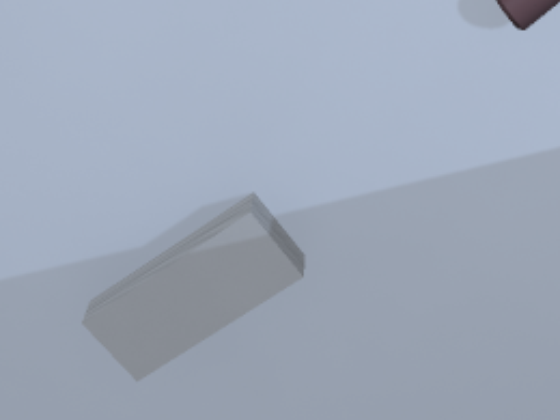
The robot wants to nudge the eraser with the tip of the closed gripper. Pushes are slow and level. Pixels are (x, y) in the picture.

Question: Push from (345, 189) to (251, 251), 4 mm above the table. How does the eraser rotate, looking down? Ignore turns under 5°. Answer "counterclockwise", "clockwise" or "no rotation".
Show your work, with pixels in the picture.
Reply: In the picture, it goes mostly left.
The center of mass is at (194, 289).
The push's line passes through the center of mass.
Pushing left, through the center of mass, slides it with almost no turn.
Answer: no rotation
